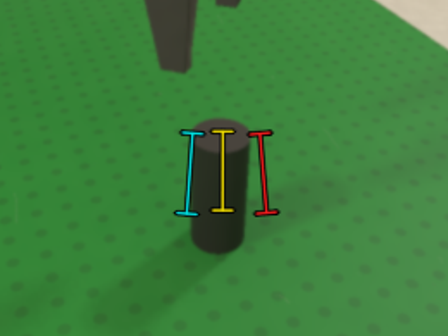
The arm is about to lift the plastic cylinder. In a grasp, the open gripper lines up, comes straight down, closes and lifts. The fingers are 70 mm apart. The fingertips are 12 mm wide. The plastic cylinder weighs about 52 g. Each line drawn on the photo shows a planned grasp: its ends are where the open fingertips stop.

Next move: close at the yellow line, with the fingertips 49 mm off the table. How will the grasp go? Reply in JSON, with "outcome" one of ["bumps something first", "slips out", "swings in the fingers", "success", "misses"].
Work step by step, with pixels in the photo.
Open fingertips: [222, 210] and [222, 131]
Way in: clear.
The fingers overlap it by 23 mm from their tips.
Width at the pads: 31 mm
Once gripped, the pads press on it head-on.
Weight: about 52 g
Center of mass: [219, 188], 2 mm horizontally from the middle of where it's gripped
The pads can hold that.
Answer: {"outcome": "success"}
